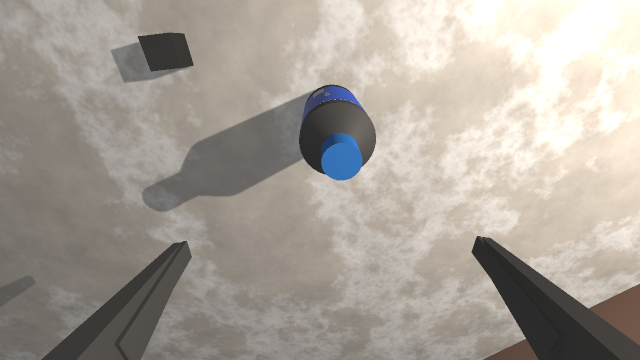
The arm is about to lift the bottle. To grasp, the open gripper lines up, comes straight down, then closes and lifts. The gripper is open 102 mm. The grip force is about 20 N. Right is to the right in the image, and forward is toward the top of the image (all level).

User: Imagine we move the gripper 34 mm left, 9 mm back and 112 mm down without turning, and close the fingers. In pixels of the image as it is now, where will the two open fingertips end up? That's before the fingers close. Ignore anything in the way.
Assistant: (211, 153) and (346, 151)

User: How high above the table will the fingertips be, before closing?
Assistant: 115 mm

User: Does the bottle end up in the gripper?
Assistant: No
